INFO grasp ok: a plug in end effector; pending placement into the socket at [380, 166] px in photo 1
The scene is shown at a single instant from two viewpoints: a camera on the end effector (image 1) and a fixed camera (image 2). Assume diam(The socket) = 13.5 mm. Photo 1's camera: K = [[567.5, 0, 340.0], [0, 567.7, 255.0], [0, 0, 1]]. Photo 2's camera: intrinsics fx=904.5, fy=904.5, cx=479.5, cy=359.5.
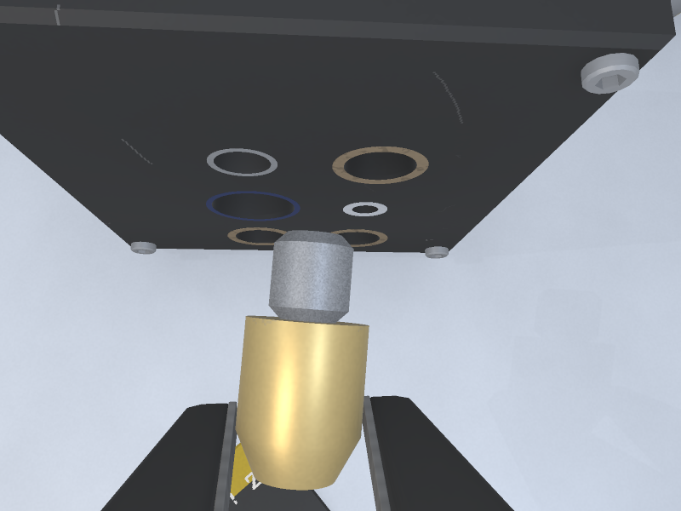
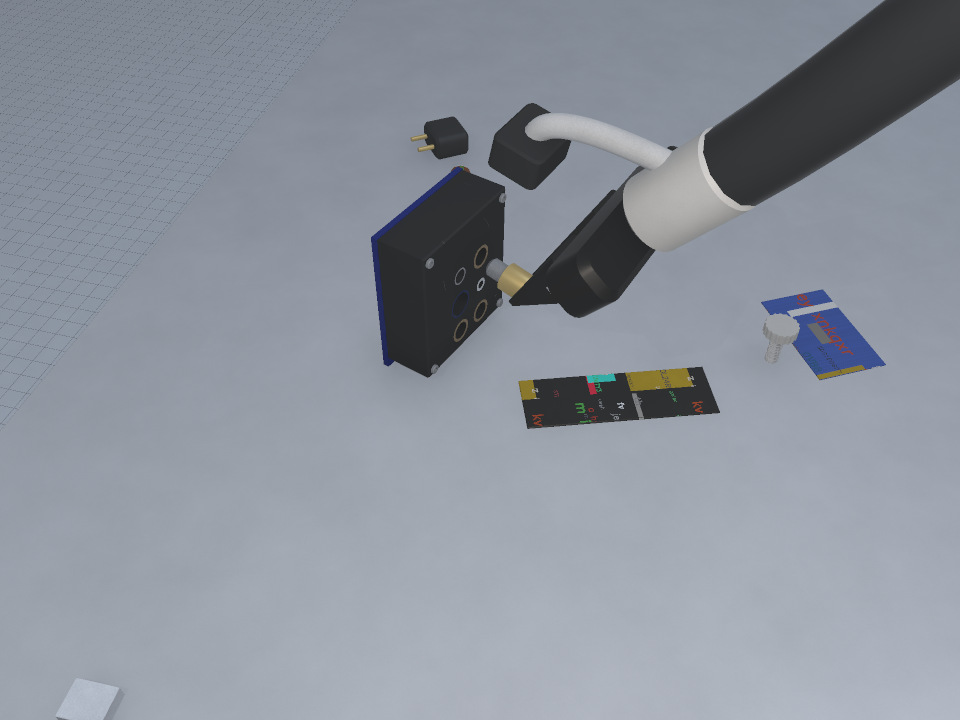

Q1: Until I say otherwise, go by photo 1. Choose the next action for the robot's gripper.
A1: Swing the plug's back end 4.7° right and 8.5° to the near side, pivoting on its tip. Move the plug 11.3 mm right and 8.8 mm to the far side. Then guide it straight in.
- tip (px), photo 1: (315, 234)
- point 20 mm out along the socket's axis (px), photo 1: (382, 273)
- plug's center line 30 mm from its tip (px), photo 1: (299, 421)
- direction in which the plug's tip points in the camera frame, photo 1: [0.08, -0.99, 0.09]
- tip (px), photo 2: (490, 265)
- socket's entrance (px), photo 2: (480, 256)
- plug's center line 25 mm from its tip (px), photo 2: (519, 284)
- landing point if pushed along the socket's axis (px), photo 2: (471, 257)
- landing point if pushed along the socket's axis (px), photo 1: (315, 147)
